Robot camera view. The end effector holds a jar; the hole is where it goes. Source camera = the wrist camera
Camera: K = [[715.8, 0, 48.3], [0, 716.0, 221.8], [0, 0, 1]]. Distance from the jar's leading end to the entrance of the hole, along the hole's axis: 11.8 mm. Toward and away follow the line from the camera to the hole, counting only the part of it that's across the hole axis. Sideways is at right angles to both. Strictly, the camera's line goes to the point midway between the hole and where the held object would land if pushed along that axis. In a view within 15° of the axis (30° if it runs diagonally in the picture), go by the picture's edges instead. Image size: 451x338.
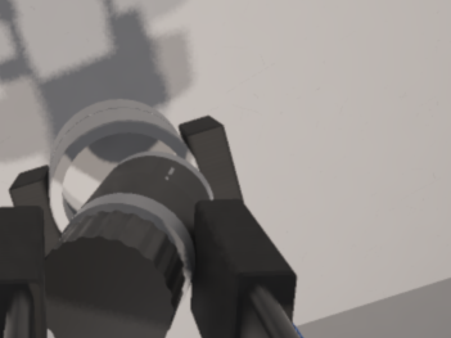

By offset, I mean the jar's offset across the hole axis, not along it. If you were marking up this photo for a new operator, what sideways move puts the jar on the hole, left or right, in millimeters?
Left, 7 mm
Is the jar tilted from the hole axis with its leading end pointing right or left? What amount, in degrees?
Right, 19°
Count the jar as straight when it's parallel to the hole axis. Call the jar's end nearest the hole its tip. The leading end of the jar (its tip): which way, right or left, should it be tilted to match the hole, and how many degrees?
Left, 19°
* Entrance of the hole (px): [125, 194]
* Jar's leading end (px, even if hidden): [158, 203]
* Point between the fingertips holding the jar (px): [118, 260]
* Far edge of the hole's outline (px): [145, 248]
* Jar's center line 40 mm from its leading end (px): [114, 278]
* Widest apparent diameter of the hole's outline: 128 px
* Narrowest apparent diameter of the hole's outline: 118 px
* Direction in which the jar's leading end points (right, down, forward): [0.33, -0.37, 0.87]
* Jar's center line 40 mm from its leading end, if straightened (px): [190, 280]
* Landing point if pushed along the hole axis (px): [151, 186]
